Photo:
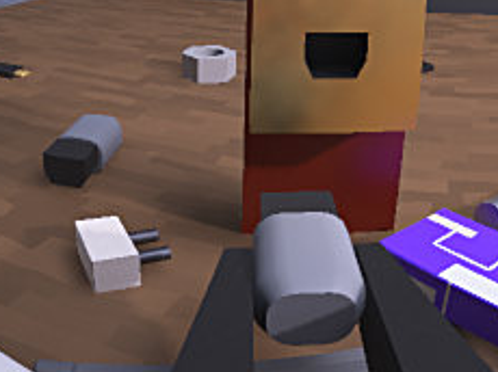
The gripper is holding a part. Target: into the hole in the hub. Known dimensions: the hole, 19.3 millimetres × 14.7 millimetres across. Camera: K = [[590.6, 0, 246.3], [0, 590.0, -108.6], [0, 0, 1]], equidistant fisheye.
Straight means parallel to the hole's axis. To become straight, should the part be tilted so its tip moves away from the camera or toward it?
It should be tilted so its tip moves toward the camera.

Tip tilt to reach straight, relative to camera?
4.6° toward the camera.

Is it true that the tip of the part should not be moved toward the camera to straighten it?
No

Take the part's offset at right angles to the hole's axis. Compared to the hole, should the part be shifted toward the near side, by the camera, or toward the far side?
Toward the near side, 32.3 mm.

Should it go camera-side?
Yes.

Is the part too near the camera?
No

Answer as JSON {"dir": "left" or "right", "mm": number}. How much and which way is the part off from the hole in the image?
{"dir": "left", "mm": 23.8}

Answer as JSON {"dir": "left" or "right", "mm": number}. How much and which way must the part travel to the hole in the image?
{"dir": "right", "mm": 23.8}

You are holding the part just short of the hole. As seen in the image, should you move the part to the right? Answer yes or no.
Yes
